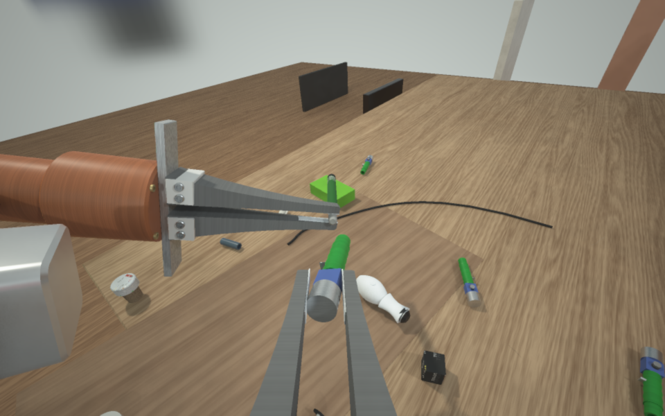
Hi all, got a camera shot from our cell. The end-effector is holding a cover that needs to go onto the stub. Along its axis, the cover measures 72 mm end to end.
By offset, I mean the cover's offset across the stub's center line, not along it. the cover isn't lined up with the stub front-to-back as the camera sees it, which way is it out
back, away from the camera
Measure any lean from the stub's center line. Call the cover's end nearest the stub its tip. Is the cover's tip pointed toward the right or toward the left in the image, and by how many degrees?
Toward the right, 11°
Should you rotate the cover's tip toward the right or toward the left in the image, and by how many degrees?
Toward the left, 11°
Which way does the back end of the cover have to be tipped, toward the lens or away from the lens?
Away from the lens
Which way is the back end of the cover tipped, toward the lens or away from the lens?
Toward the lens
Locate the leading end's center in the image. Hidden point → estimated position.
(342, 241)
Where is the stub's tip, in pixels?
(332, 221)
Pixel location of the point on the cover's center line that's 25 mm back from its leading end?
(337, 258)
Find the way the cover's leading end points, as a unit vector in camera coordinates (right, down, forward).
[0.18, -0.34, 0.92]
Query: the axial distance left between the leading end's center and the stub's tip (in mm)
23
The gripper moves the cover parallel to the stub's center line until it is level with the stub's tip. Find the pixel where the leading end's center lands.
(341, 226)
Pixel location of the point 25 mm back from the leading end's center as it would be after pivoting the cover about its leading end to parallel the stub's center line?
(344, 261)
